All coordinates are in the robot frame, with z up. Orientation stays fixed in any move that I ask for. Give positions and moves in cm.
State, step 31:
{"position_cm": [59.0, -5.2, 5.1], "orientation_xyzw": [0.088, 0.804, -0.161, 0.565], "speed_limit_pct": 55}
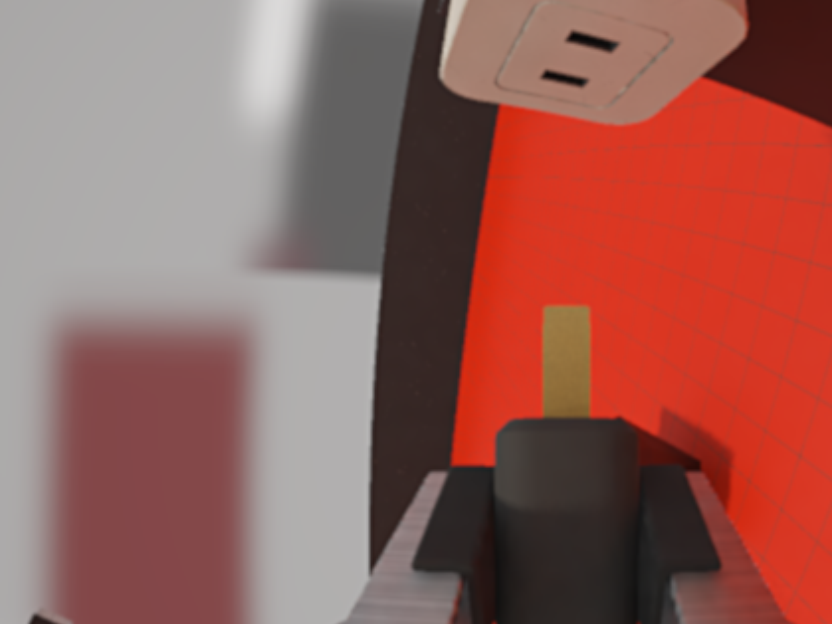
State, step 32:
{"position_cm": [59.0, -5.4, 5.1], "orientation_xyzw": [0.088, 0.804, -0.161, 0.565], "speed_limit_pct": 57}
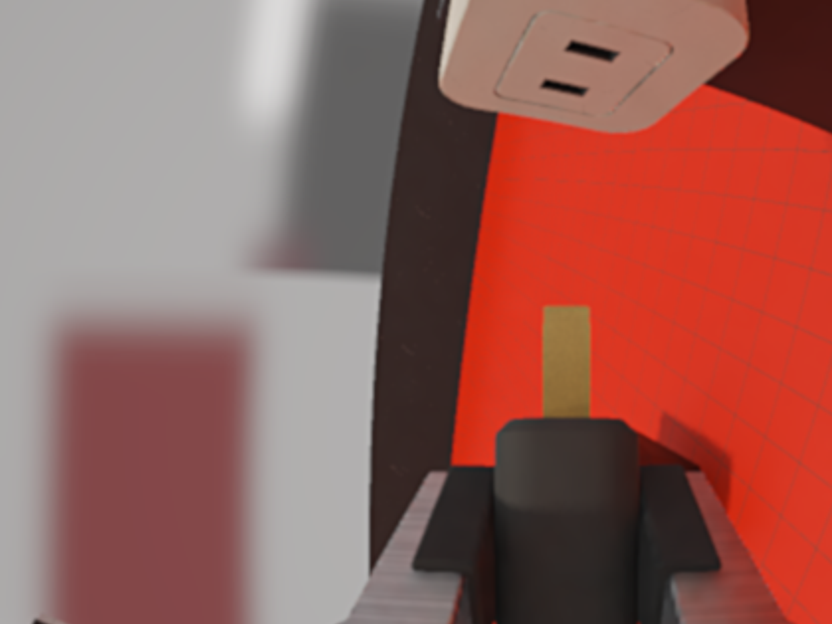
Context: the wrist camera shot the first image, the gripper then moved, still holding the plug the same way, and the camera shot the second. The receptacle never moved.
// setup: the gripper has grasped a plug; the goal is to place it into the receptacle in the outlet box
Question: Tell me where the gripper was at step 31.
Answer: [59.0, -5.2, 5.1]
